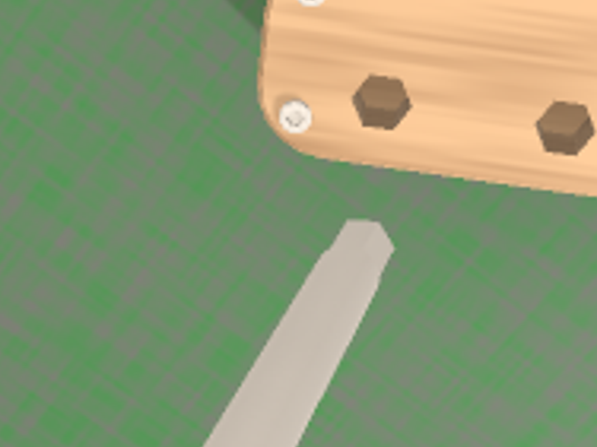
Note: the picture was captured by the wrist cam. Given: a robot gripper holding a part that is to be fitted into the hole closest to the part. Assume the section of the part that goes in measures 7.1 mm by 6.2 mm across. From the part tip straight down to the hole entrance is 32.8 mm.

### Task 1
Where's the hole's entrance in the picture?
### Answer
(381, 102)
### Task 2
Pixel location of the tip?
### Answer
(364, 245)
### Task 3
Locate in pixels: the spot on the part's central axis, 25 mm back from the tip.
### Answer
(318, 327)
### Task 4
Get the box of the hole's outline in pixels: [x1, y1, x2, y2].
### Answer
[352, 74, 410, 129]
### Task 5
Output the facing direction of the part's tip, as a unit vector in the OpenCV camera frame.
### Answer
[0.20, -0.43, 0.88]
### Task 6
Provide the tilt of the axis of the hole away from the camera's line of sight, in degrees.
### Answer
17
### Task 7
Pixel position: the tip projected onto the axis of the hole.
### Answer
(368, 190)
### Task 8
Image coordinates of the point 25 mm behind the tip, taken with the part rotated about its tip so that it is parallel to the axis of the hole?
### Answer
(351, 335)
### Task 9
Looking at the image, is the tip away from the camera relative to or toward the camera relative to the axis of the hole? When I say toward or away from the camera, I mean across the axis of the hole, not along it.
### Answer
Away
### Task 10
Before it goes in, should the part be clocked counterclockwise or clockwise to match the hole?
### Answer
clockwise
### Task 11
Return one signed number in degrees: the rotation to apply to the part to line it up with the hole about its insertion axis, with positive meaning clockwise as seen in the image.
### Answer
9
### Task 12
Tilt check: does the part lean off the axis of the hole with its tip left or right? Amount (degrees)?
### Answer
8° right
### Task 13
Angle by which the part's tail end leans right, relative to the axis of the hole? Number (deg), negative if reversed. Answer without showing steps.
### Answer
-8
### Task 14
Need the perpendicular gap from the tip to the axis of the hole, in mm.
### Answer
7
